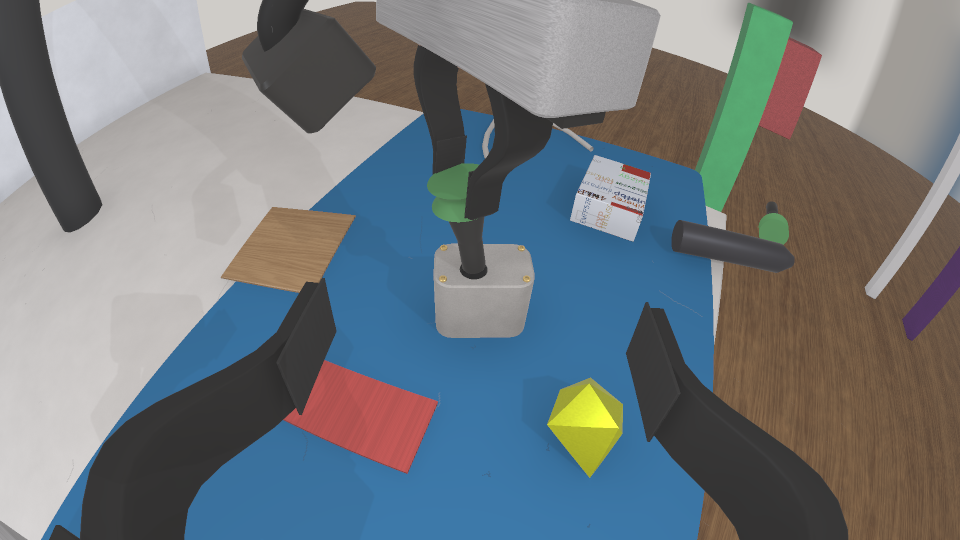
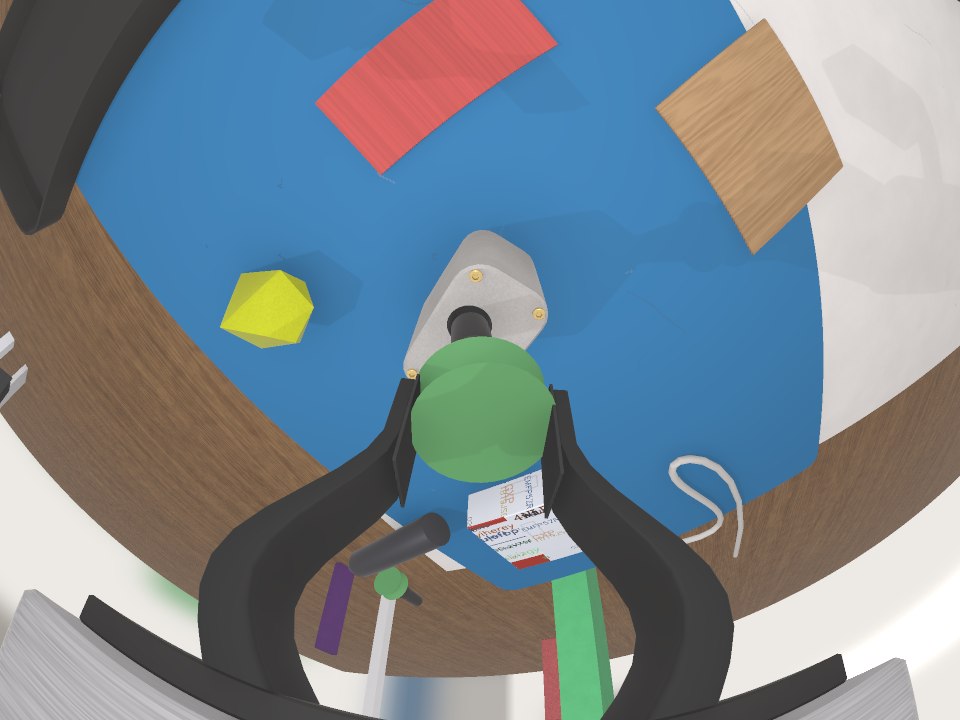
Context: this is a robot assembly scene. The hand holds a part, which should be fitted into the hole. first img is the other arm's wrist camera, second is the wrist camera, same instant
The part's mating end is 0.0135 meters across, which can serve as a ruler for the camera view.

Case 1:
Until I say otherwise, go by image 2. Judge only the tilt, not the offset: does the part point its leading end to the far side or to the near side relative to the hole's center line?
far side
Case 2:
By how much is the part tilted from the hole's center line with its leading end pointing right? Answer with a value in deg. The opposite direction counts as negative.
-5.1
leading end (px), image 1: (474, 266)
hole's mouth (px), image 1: (473, 269)
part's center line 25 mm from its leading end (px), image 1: (468, 232)
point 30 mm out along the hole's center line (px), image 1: (475, 228)
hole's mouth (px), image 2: (469, 325)
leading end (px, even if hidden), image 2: (470, 329)
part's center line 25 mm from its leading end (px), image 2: (474, 362)
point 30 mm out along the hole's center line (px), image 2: (464, 375)
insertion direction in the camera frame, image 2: [0.02, -0.55, 0.83]
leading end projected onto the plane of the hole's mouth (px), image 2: (470, 326)
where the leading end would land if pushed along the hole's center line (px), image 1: (473, 268)
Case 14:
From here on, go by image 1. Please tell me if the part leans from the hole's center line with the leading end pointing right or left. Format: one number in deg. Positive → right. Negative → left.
8.9
